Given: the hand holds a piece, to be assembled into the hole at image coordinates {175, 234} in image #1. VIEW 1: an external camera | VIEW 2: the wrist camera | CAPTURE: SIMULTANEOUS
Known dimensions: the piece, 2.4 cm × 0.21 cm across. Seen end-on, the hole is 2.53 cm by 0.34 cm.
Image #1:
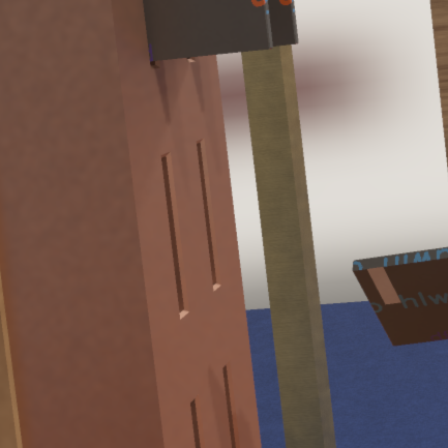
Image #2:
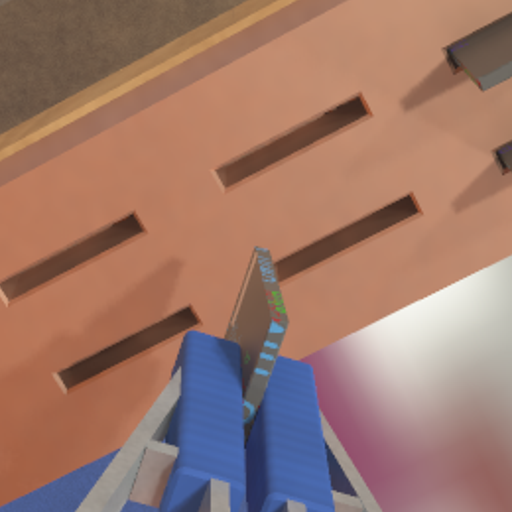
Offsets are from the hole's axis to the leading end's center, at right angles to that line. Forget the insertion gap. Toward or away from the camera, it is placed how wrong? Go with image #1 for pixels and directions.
Too far away from the camera

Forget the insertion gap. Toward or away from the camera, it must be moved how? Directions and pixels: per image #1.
Toward the camera

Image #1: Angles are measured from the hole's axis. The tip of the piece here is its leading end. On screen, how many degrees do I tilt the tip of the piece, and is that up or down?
3°, up

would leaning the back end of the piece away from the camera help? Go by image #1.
yes

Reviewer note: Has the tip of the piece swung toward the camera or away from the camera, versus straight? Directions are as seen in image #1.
The tip has swung 5° away from the camera.

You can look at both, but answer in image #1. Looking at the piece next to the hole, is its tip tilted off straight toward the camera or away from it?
Its tip is tilted off away from the camera.

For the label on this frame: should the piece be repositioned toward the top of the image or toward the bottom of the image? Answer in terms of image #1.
Top
